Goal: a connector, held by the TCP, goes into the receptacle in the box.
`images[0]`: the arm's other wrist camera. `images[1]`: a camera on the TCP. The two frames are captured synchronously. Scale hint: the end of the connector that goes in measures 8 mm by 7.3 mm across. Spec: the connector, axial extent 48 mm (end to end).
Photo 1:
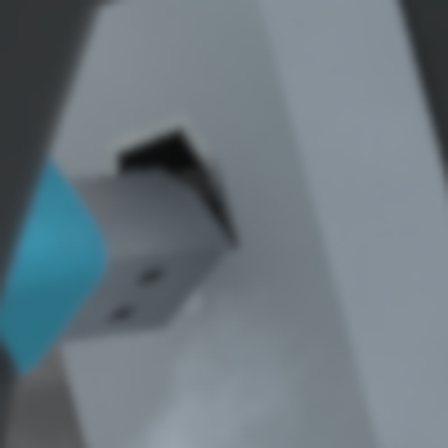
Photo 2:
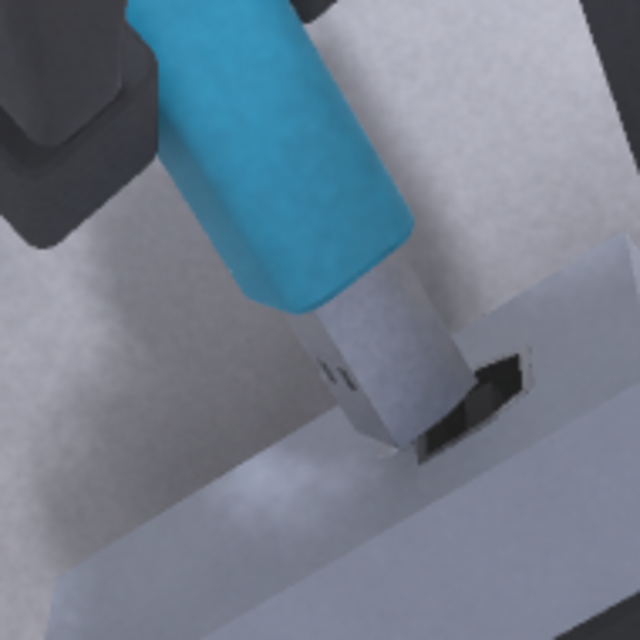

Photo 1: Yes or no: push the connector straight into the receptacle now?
No. Swing the connector's tail end 2.9 deg toward the bottom of the picture and 2.2 deg toward the viewer, pivoting on its tip. Turn it 27.4 deg clockwise, as seen from its tail end. Move the connector 3 mm toward the top of the picture and 2 mm away from the viewer. Then slide it straight in.
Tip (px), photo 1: [170, 243]
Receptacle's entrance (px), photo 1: [164, 196]
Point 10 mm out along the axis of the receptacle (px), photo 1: [54, 214]
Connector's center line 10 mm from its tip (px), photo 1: [54, 256]
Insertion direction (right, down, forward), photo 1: [0.76, -0.17, 0.62]
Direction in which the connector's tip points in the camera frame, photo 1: [0.79, -0.12, 0.59]
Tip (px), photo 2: [420, 410]
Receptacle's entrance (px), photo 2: [473, 400]
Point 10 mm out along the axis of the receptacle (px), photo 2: [394, 284]
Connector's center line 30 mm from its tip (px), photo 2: [188, 26]
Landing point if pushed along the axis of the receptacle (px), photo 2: [434, 430]
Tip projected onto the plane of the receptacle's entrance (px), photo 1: [189, 240]
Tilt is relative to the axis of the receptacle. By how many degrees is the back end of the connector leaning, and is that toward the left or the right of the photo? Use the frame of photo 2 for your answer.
3.4°, toward the right.
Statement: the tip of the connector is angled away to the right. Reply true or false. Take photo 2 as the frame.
false
